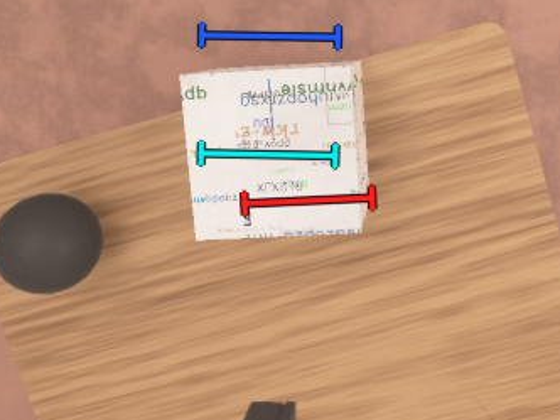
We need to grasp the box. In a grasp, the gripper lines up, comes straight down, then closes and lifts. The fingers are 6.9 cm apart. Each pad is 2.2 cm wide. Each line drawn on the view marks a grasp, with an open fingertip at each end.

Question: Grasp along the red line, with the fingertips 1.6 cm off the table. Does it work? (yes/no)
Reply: no
